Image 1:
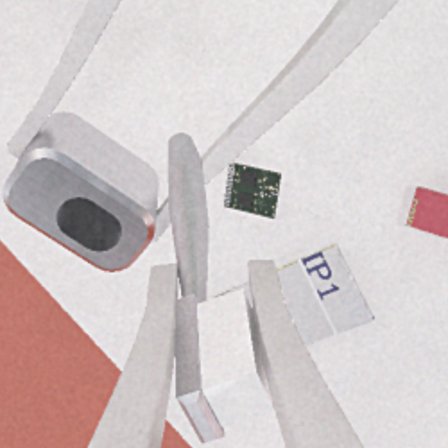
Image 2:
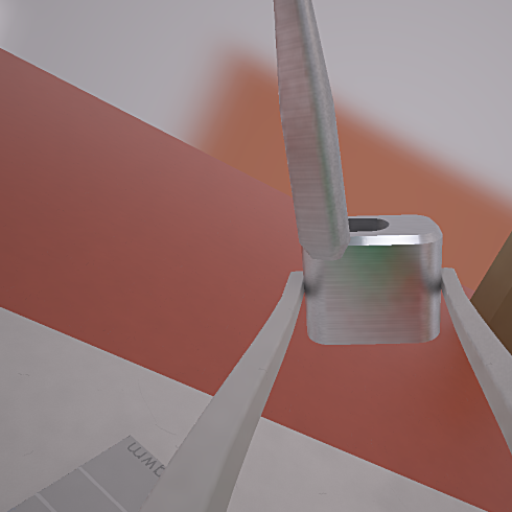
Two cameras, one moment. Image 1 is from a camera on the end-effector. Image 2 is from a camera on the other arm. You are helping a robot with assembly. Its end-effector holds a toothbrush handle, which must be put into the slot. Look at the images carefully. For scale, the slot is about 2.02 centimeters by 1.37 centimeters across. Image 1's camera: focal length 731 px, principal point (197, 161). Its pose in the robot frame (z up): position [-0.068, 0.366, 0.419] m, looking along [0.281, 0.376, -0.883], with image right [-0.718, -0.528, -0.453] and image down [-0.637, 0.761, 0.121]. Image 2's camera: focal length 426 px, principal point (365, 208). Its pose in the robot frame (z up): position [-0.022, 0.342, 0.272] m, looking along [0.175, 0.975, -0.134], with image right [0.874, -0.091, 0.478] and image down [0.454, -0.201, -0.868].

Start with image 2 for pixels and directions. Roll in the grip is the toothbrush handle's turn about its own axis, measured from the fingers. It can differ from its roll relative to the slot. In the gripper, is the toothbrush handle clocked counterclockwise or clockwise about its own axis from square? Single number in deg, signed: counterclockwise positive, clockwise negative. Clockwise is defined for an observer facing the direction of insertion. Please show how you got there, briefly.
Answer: Across its leading end, its midline runs from (313, 255) to (340, 258)
Square in the fingers, that would run from (317, 253) to (336, 260)
So it's rolled about 19° counterclockwise
Answer: 19
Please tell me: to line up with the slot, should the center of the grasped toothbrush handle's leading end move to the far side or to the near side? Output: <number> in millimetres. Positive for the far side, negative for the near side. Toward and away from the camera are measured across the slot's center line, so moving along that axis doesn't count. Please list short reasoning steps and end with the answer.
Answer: Image 2: leading end at (326, 256), slot at (358, 224)
Image 1: leading end at (184, 147), slot at (89, 224)
Let g be the gap along the axis, d the offset away from image 2's camera, and s the offset to the right in image 2
s ≈ -9.2 mm
In image 2 it looks -7.5 mm out along the axis: 0.95 g + 0.32 d + 0.01 s = -7.5
In image 1 it looks -26.7 mm out along the axis: 0.46 g + 0.85 d - 0.26 s = -26.7
Solving: g = 4.6 mm, d = -36.7 mm
Answer: 36.7
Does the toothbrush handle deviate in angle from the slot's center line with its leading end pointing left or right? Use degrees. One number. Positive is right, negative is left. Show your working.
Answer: Leading end at (326, 256)
50 mm back along its center line: (297, 37)
If it were straight, that would be at (314, 33)
The difference has a component of 18.7 px left
At about 4.75 px/mm, that's 18.7 / 4.75 = 3.9 mm
Its tail end leans asin(3.9 / 50) = 4° that way, so its leading end points right
Answer: 4
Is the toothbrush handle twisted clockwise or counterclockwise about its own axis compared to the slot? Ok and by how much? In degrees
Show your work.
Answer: Across its leading end, its midline runs from (313, 255) to (340, 258)
Matched to the slot, that would run from (309, 258) to (343, 255)
So it's rolled about 31° clockwise
Answer: 31° clockwise
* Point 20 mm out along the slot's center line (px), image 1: (80, 258)
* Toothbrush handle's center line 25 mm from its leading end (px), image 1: (187, 193)
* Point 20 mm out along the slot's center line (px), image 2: (356, 164)
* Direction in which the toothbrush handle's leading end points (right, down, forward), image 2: [0.11, 0.97, 0.21]
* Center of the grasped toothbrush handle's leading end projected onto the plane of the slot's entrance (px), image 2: (327, 273)
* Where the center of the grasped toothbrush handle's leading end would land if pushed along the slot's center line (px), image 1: (184, 142)
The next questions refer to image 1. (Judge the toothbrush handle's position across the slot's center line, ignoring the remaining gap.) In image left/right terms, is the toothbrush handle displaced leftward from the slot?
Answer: No
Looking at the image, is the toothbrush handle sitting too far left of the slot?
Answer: No
